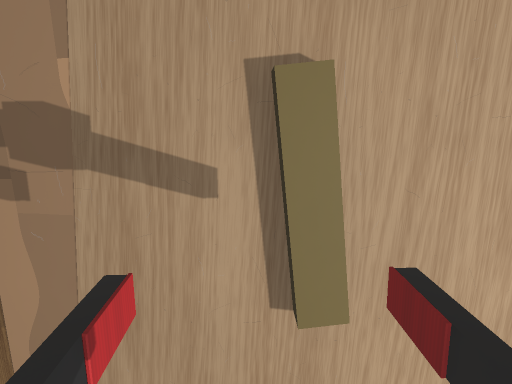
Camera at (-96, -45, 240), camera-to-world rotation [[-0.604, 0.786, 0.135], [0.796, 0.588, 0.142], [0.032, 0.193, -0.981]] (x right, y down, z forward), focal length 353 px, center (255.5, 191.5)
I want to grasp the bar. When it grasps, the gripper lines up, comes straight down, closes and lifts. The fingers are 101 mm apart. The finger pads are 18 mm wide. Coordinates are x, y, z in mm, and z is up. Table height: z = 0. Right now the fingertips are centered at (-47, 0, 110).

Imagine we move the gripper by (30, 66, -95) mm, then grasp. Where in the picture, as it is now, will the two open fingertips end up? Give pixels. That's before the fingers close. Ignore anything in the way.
(232, 312) and (375, 308)

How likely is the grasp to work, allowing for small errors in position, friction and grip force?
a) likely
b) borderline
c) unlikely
a

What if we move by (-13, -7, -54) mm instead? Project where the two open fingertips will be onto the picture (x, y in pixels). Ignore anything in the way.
(168, 221) and (354, 217)

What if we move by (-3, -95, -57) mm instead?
(14, 136) and (212, 133)

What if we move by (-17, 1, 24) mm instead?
(142, 291) and (450, 283)

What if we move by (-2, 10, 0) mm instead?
(158, 302) and (408, 295)

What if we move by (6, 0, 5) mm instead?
(121, 311) and (382, 303)

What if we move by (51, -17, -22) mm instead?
(58, 332) and (272, 326)

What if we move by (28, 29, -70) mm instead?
(184, 298) and (347, 294)

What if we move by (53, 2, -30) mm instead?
(96, 346) and (297, 340)
